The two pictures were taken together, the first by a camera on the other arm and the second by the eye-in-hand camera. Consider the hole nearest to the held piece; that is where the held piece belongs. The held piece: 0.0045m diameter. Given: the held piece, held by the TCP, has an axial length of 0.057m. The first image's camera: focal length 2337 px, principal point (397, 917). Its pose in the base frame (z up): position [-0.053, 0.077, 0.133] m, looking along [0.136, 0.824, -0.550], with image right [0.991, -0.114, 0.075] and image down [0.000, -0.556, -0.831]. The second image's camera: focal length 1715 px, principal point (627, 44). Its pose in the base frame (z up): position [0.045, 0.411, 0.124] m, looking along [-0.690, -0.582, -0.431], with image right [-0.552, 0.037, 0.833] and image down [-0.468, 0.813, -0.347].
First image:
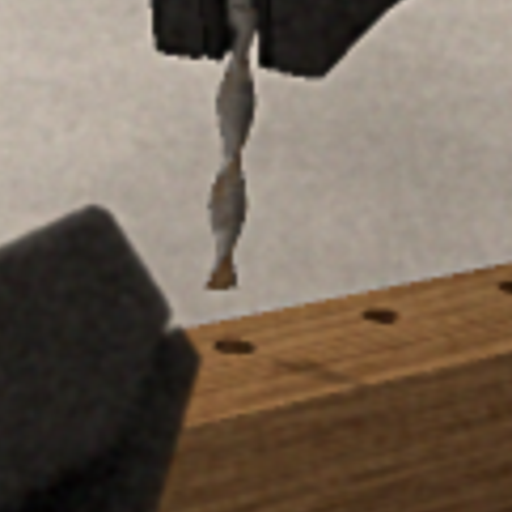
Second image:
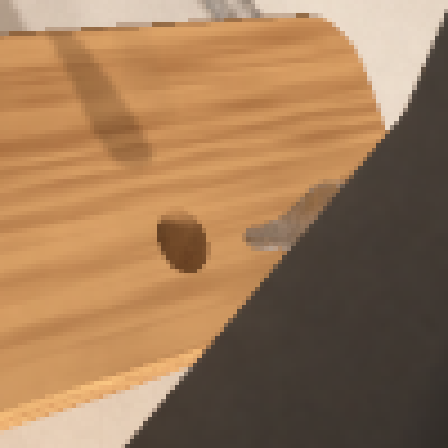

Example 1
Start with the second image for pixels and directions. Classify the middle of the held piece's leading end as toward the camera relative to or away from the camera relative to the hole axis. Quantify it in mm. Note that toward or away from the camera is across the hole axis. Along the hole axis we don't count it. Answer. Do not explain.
away, 0.6 mm

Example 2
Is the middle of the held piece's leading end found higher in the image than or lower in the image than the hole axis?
lower

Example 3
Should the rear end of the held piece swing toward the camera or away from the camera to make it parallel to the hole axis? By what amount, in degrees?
away, 3°

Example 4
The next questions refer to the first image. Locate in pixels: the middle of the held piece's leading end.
(221, 286)

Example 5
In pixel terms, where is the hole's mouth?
(235, 347)

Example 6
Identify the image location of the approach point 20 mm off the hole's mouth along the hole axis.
(241, 177)

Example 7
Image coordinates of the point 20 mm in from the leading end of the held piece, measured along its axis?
(234, 112)

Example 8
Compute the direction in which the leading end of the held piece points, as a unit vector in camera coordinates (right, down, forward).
[-0.12, 0.84, 0.52]

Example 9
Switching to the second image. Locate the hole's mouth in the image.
(182, 240)

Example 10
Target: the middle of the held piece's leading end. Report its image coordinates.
(264, 238)

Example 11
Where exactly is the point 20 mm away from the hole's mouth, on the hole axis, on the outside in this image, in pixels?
(385, 157)

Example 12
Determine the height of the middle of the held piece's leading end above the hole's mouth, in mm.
6.8 mm

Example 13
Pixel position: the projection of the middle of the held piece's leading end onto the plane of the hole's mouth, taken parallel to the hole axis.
(198, 264)

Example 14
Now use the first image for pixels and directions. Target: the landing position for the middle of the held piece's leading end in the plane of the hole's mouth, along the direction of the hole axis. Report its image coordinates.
(219, 342)
